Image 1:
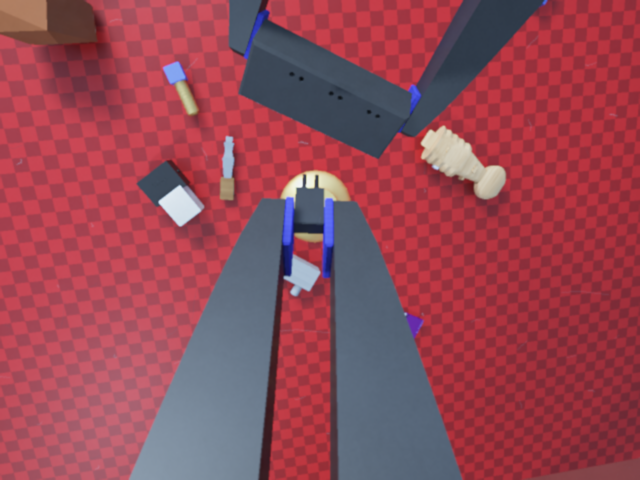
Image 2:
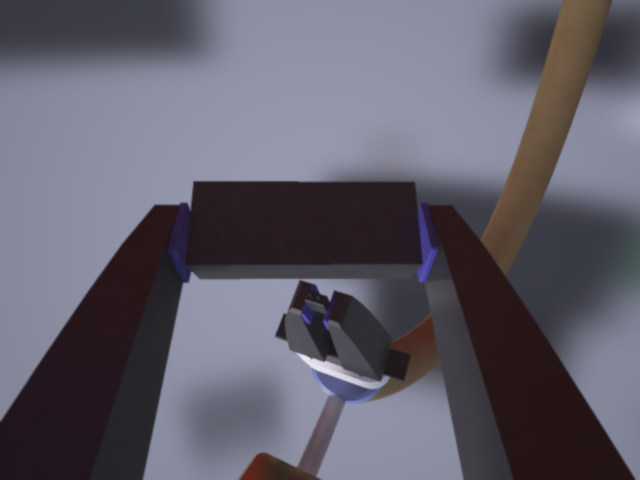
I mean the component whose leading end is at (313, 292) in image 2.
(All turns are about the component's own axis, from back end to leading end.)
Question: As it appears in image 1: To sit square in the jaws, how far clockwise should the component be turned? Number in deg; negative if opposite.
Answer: 0
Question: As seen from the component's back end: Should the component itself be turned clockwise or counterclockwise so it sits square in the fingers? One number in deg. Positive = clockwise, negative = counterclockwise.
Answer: 0
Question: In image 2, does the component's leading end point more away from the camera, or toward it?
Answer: toward
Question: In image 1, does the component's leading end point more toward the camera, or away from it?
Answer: away
